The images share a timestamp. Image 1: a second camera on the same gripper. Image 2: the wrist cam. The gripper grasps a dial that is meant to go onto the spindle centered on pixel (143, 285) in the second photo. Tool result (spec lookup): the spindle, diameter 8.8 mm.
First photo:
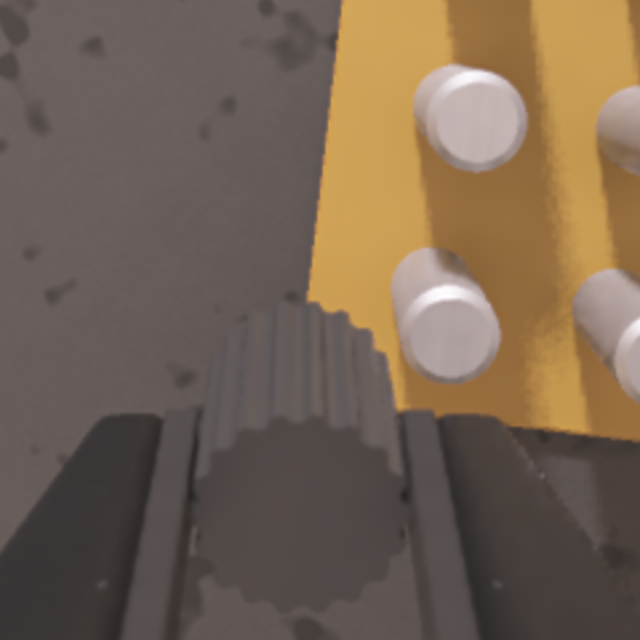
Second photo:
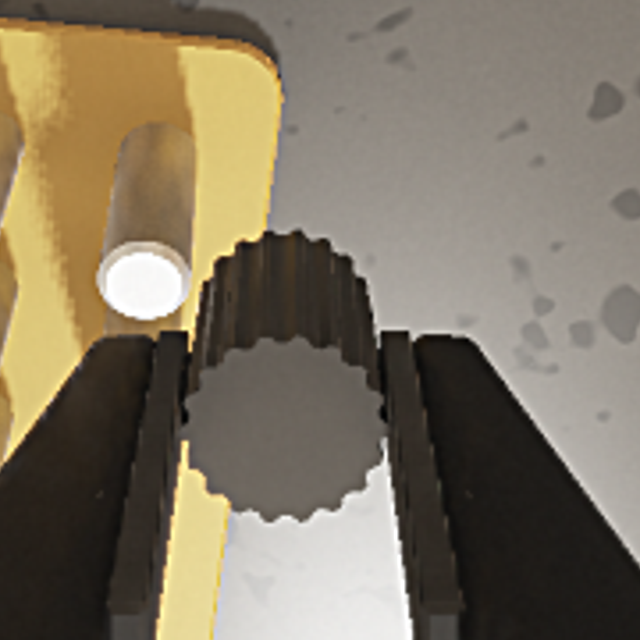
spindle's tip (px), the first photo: (450, 337)
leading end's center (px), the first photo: (300, 387)
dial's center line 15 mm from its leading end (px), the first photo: (300, 475)
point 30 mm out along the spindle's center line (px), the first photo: (484, 431)
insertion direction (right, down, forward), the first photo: [0.03, -0.07, 1.00]
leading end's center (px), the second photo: (284, 310)
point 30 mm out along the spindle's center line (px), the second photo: (117, 520)
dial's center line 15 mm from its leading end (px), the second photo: (284, 392)
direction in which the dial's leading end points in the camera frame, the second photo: [0.00, -0.26, 0.97]
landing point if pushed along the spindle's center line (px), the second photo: (282, 260)
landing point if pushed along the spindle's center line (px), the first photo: (302, 365)
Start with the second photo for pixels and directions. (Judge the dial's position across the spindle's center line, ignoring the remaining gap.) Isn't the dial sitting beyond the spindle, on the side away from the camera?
No
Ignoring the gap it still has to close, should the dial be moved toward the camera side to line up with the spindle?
No
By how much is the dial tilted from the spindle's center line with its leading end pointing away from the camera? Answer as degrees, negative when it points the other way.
11
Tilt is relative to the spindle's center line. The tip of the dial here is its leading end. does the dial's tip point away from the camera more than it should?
yes
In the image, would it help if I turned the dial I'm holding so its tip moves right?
No
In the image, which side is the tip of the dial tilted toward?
Right
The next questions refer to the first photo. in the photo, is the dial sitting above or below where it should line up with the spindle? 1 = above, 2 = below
2
